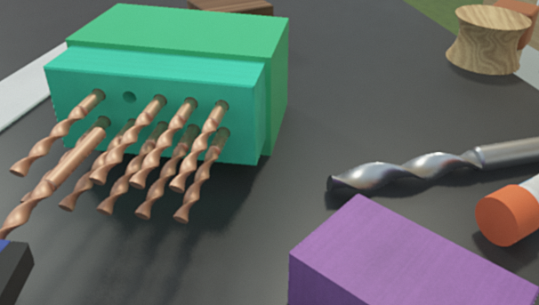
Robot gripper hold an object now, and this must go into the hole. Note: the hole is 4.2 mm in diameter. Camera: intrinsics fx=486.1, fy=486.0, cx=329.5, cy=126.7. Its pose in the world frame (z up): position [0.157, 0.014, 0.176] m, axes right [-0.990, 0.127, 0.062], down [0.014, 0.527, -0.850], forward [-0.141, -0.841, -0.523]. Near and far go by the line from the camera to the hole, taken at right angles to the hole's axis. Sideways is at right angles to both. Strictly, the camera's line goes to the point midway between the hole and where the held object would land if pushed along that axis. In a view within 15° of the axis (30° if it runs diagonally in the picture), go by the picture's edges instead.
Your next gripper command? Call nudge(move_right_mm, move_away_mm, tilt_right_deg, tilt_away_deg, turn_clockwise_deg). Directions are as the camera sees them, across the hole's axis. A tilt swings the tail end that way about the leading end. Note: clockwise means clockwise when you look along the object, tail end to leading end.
nudge(-0.5, 0.5, 1, 1, 0)
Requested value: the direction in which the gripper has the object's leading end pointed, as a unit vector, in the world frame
[-0.20, -0.98, -0.02]
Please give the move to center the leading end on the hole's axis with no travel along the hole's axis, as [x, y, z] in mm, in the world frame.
[0.7, -0.1, 0.0]
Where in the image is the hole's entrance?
(129, 97)
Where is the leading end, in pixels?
(99, 132)
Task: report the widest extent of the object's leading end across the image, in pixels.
14 px
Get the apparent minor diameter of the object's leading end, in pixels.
10 px
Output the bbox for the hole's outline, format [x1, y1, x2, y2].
[122, 91, 136, 103]
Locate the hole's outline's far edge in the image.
(125, 101)
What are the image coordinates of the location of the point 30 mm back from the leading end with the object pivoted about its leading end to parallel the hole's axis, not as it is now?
(31, 208)
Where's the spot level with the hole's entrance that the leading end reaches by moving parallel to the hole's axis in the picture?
(131, 97)
